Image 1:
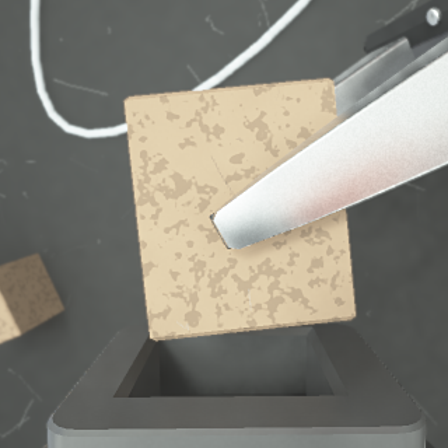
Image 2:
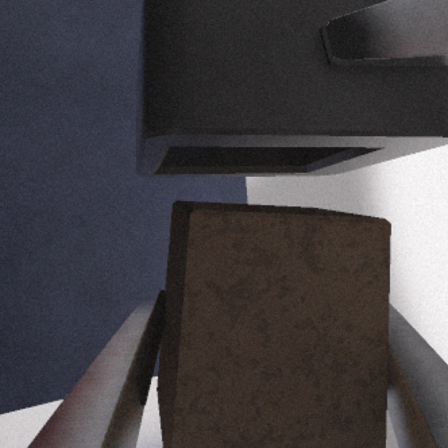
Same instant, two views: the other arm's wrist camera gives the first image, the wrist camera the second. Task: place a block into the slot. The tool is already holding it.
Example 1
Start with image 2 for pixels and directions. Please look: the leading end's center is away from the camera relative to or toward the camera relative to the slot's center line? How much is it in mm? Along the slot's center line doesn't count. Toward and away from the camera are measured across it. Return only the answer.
toward, 4 mm
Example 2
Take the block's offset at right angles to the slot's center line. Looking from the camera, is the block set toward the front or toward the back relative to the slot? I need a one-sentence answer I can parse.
It is set toward the front.
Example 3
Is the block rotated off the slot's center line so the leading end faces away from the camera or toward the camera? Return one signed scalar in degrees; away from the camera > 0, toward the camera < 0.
-4.5
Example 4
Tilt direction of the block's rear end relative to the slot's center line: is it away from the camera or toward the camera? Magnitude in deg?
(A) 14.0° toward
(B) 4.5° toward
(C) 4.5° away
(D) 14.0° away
C
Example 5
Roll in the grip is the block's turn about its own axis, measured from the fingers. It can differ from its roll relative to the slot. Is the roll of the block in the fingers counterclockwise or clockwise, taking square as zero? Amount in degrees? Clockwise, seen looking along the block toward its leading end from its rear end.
clockwise, 14.3°
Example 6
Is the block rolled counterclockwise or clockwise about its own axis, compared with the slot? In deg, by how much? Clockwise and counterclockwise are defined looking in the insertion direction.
counterclockwise, 0.4°
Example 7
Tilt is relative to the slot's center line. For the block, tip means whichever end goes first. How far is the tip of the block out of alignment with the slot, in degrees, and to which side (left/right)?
5.9 degrees, right
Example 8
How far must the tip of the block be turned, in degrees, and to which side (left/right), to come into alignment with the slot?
5.9 degrees, left
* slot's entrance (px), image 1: (232, 355)
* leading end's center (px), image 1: (250, 311)
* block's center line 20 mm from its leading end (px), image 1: (242, 231)
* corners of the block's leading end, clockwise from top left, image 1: (178, 306), (317, 291), (350, 319), (155, 340)
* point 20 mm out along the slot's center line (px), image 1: (232, 277)
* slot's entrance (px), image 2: (253, 162)
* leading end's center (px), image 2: (267, 208)
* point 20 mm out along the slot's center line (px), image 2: (256, 243)
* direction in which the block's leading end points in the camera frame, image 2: [0.06, -0.99, 0.13]
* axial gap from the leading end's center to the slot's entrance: 12 mm
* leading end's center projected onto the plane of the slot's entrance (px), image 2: (265, 160)
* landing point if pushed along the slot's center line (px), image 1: (250, 357)
